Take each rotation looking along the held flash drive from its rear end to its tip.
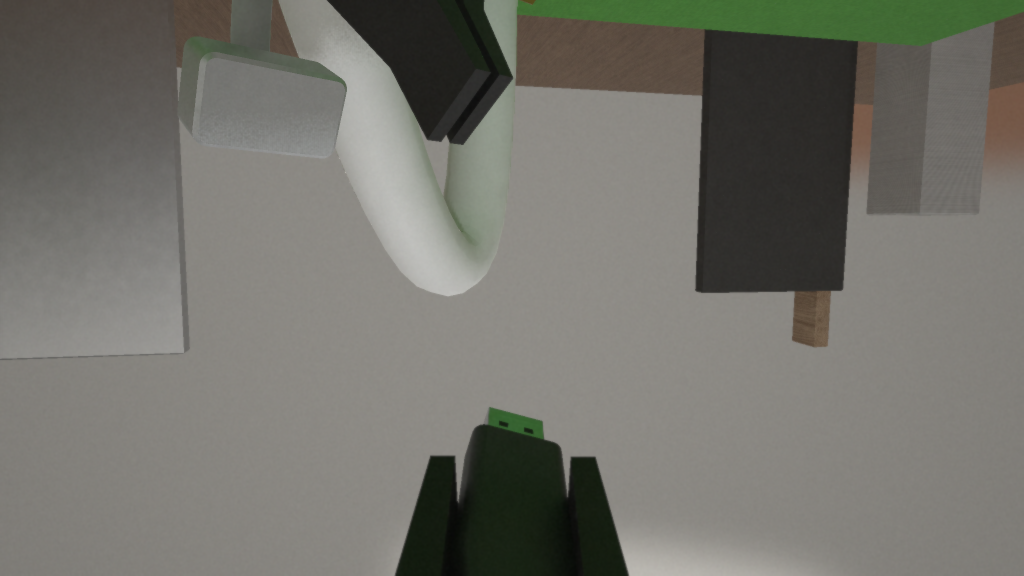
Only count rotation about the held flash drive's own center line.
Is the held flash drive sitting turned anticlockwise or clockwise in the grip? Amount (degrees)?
16 deg clockwise

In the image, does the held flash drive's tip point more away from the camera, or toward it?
Away
